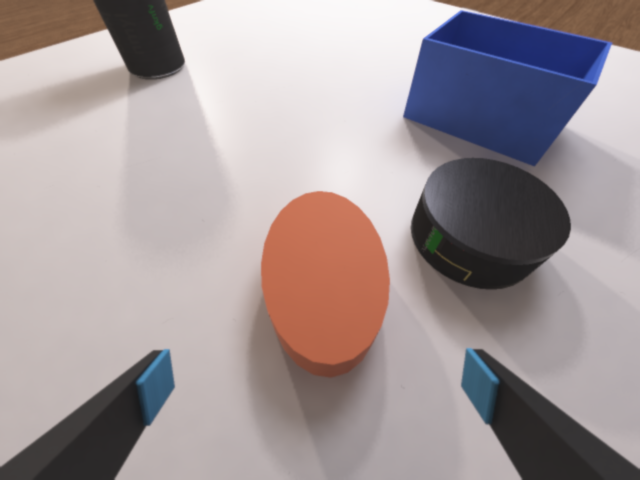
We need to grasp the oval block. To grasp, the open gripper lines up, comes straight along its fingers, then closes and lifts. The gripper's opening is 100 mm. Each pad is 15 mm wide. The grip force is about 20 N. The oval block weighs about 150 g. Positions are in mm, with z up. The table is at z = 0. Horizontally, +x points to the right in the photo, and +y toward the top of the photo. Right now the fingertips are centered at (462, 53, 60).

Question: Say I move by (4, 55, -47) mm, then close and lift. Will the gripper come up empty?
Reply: No.

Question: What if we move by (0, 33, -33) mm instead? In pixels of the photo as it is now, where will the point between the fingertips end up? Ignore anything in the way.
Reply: (317, 312)

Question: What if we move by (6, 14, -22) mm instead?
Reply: (331, 344)
